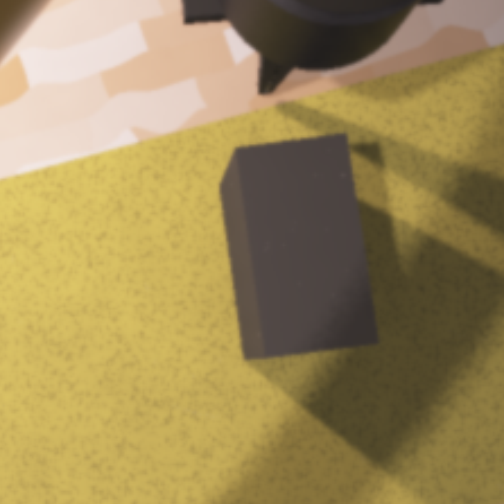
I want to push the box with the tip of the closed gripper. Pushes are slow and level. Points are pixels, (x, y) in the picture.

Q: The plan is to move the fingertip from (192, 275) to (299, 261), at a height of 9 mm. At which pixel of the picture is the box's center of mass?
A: (290, 256)

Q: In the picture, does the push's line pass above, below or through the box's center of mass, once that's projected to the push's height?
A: Through it

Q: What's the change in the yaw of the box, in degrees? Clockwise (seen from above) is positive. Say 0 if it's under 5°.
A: 0
